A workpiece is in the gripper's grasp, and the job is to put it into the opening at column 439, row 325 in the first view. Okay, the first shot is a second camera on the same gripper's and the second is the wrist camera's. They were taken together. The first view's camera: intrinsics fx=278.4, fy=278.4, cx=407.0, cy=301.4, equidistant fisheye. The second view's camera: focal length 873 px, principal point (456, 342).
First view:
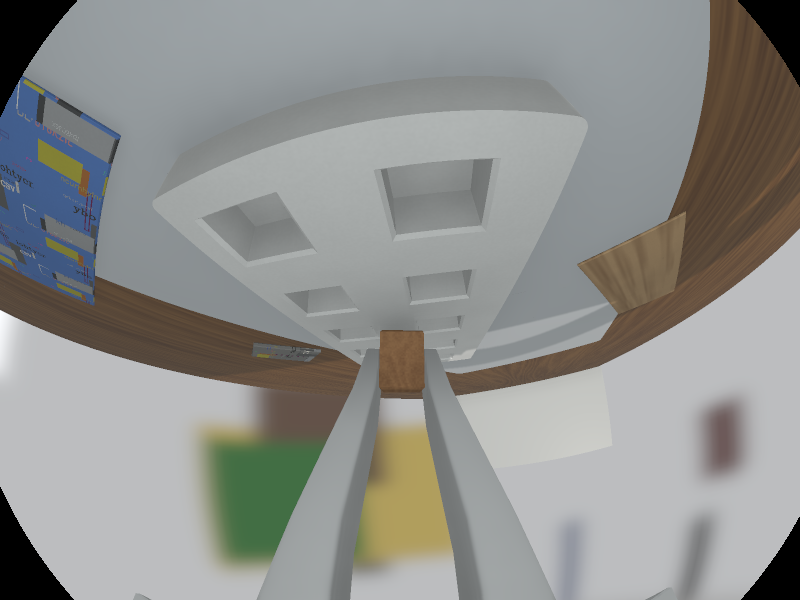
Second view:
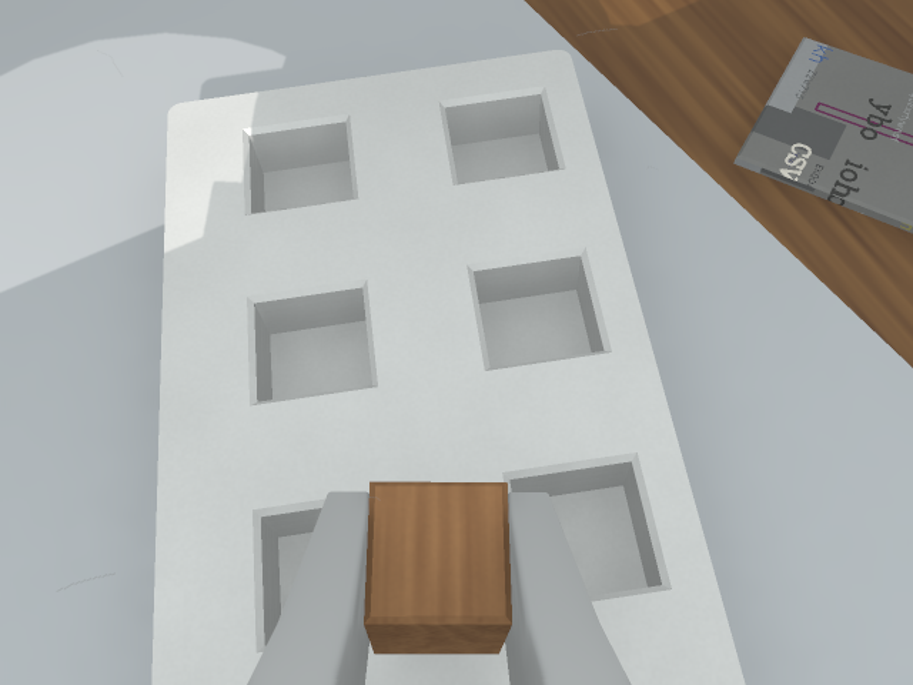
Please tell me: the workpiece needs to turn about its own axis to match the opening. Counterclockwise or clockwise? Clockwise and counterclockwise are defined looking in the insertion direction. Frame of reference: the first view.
Counterclockwise

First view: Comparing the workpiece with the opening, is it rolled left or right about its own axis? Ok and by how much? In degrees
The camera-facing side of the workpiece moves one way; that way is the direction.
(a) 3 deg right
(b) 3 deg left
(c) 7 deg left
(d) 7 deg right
d

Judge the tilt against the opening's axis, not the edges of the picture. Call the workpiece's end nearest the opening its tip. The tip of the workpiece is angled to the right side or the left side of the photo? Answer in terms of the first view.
It is angled to the right side.

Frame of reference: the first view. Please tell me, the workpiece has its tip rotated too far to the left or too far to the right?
Too far to the right.

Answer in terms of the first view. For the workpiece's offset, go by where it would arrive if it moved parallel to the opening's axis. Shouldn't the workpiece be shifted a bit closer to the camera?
No

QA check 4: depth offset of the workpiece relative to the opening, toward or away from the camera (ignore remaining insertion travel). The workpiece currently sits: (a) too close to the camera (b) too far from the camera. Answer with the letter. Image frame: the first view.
a

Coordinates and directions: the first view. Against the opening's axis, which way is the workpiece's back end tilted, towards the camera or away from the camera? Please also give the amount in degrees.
1 deg towards

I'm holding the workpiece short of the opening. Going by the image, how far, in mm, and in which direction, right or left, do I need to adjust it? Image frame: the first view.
16.7 mm, right

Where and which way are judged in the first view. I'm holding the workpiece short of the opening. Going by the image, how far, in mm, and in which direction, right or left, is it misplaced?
16.7 mm, left
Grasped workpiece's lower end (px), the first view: (401, 335)
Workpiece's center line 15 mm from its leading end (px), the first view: (401, 370)
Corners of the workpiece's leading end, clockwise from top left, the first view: (382, 330), (421, 330), (418, 340), (384, 340)
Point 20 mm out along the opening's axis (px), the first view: (444, 369)
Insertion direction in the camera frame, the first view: [-0.08, -0.92, 0.38]
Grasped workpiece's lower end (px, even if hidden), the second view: (437, 592)
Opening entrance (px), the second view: (325, 567)
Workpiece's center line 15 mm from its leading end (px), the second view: (437, 566)
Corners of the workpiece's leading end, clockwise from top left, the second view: (384, 538), (490, 538), (493, 649), (380, 649)
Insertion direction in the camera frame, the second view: [0.05, 0.47, 0.88]
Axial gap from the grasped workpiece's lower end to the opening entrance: 4.6 mm
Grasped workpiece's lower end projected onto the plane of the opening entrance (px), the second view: (439, 599)
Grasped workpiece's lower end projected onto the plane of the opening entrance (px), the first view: (400, 325)

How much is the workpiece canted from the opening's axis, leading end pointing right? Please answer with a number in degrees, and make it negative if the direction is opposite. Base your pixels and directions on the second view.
-5
